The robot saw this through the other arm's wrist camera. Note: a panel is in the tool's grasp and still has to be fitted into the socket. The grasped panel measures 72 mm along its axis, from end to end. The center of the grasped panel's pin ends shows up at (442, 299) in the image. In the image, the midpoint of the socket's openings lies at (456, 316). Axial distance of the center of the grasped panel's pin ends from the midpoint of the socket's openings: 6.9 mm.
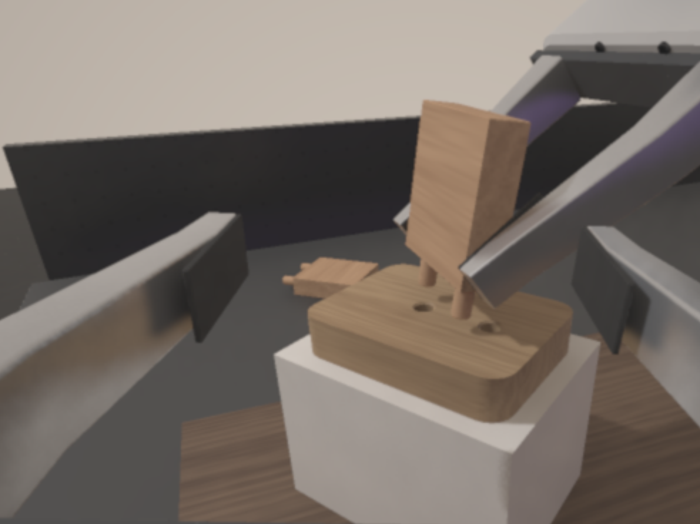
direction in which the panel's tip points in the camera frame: [-0.13, 0.90, 0.42]
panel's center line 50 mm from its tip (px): (462, 174)
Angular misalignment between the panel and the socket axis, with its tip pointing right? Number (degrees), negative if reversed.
-8
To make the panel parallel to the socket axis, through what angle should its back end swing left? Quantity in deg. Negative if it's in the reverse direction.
+8
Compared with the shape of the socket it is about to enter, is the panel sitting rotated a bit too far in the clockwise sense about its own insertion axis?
Yes
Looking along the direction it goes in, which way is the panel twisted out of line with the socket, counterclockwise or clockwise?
It's twisted 32° clockwise out of line.
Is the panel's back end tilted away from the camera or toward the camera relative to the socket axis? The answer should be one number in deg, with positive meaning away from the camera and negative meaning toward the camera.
+2
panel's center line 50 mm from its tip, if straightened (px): (443, 174)
